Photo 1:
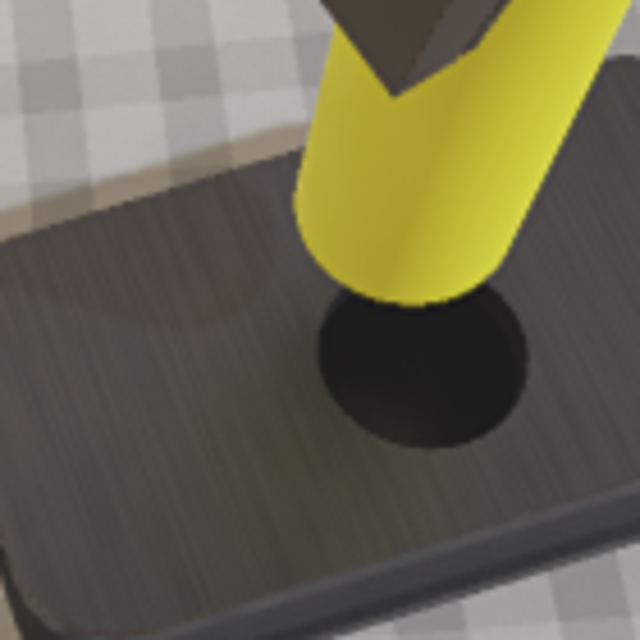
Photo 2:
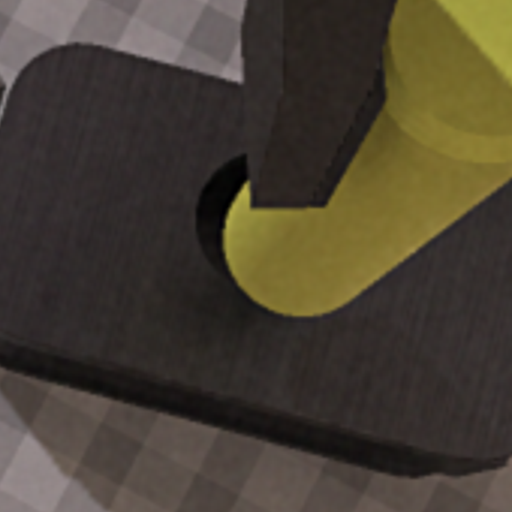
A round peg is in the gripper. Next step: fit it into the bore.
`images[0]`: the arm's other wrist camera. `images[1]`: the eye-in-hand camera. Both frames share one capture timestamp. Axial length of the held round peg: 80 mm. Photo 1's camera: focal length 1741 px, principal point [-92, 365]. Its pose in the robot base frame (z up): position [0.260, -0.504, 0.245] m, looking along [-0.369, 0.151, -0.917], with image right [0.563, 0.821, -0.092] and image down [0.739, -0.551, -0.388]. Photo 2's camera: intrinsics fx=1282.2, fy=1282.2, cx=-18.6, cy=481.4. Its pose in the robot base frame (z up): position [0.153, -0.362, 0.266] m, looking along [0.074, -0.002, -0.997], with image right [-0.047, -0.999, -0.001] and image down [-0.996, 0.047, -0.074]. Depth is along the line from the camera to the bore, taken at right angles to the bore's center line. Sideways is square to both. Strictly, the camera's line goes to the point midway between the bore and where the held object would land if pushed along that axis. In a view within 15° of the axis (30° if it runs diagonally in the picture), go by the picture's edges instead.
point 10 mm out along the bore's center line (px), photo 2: [280, 204]
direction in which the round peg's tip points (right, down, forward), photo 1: [0.09, 0.39, 0.92]
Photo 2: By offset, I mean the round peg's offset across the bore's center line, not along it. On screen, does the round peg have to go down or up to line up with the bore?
Up
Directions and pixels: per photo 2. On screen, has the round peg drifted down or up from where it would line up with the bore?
Down
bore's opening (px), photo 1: [422, 352]
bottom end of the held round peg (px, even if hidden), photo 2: [298, 243]
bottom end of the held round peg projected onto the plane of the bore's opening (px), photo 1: [373, 293]
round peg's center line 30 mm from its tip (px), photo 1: [451, 75]
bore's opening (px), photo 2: [267, 221]
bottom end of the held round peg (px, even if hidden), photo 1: [401, 214]
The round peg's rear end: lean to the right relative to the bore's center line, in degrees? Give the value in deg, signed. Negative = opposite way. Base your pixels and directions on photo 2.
0
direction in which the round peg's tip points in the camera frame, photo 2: [0.00, 0.07, 1.00]
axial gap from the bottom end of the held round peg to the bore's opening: 21.8 mm
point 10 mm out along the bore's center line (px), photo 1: [437, 319]
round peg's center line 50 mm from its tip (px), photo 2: [396, 138]
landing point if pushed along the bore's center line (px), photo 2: [268, 275]
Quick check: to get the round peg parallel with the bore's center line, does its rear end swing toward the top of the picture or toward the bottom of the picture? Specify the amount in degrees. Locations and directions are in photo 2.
0°
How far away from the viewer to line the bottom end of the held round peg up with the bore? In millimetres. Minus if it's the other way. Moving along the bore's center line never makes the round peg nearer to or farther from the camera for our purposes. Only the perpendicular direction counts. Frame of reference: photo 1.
-5.3
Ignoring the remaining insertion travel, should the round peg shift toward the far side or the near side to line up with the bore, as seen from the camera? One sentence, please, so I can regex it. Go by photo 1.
It should shift toward the near side.
